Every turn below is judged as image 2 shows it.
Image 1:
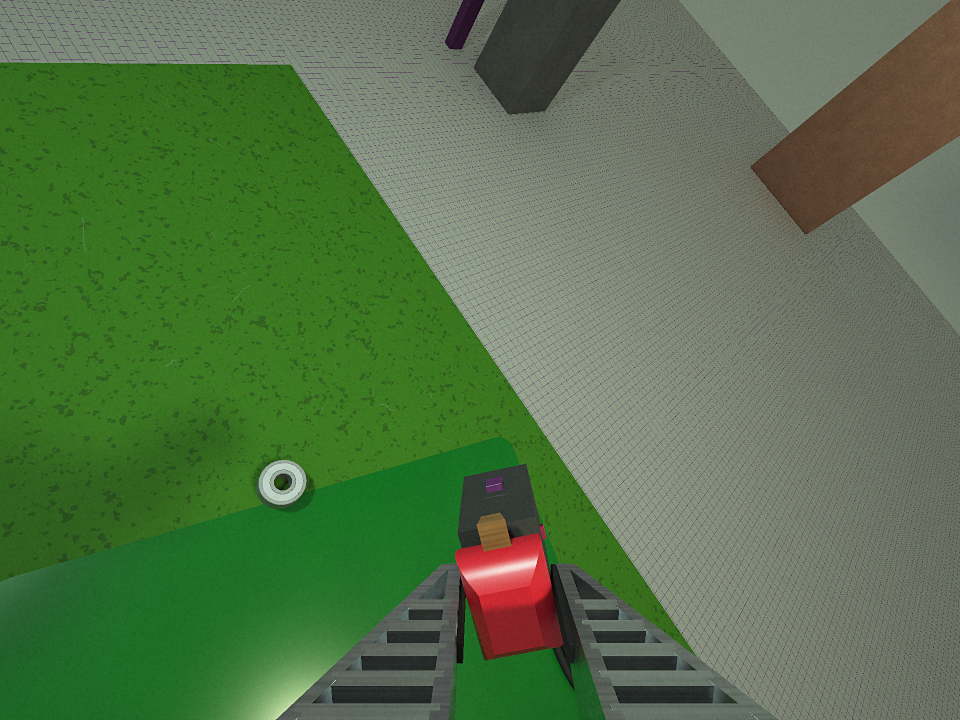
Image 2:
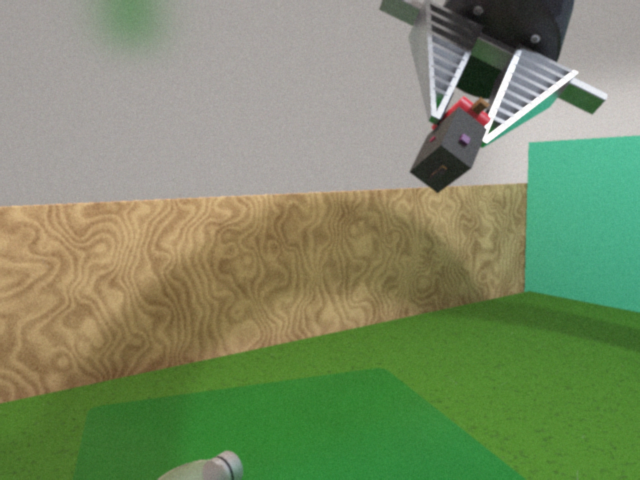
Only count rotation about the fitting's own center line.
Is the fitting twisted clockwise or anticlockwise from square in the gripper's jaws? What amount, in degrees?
Clockwise, 13 degrees
